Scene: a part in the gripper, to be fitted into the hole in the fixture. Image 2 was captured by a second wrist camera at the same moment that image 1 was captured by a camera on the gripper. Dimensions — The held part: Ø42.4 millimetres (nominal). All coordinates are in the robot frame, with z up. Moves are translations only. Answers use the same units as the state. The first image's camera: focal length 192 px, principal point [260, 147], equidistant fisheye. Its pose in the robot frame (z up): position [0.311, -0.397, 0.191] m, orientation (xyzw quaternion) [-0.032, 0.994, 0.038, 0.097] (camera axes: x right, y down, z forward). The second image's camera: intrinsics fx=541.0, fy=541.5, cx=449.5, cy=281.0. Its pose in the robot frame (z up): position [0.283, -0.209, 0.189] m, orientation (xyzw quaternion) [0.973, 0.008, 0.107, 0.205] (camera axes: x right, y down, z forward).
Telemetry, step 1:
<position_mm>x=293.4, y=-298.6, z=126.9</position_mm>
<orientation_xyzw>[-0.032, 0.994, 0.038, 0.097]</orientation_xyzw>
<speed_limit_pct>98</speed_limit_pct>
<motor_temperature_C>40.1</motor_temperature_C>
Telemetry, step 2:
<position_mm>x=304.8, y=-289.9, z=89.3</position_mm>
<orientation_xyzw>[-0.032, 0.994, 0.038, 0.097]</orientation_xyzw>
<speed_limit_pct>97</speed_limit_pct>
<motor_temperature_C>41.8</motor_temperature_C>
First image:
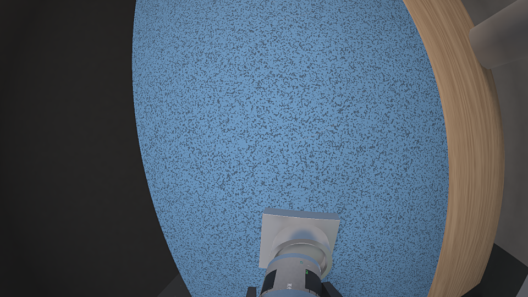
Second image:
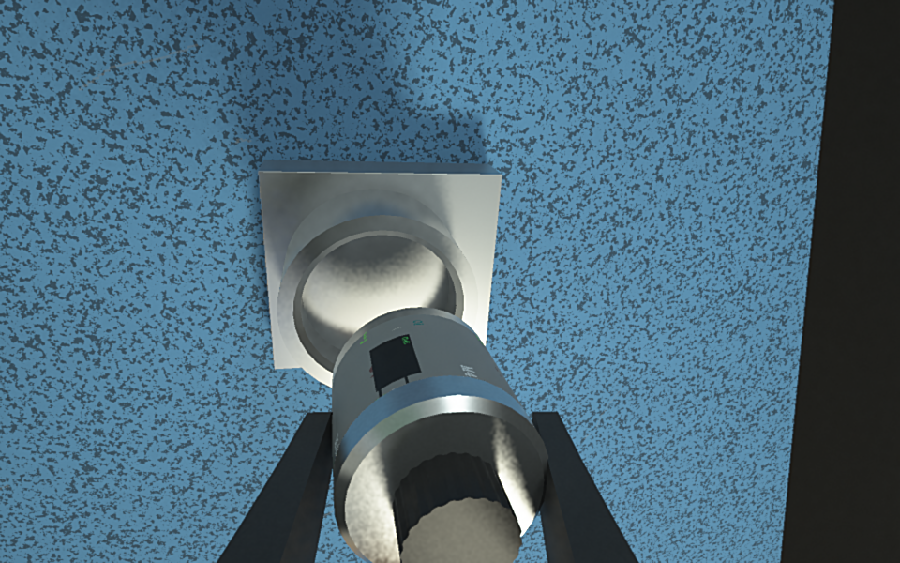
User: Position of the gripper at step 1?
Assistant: x=293.4, y=-298.6, z=126.9
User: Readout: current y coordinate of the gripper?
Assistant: -289.9
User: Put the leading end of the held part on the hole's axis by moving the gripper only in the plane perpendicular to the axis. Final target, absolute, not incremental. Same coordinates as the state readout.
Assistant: x=298.4, y=-280.2, z=89.3
